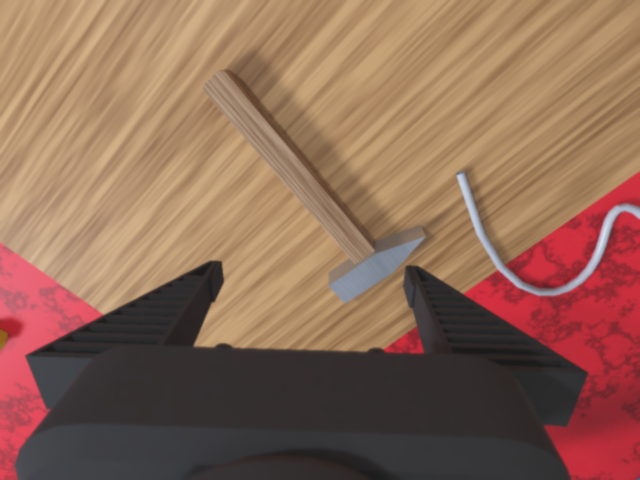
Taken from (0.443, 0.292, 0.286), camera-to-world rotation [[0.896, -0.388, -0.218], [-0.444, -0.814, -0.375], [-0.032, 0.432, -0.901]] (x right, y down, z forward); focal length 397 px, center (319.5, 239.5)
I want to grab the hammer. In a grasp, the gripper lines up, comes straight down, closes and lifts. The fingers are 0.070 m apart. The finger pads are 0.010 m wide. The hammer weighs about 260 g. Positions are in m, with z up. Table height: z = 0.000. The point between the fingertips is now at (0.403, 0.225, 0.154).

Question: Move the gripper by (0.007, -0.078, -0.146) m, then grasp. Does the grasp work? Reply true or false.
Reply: true

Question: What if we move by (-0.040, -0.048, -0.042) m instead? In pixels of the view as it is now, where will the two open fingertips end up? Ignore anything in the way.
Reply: (227, 327) and (354, 331)

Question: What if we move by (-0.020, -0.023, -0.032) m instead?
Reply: (231, 290) and (373, 294)

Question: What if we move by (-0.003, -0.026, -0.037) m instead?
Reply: (265, 276) and (406, 279)

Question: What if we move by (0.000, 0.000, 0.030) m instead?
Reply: (200, 317) and (418, 324)
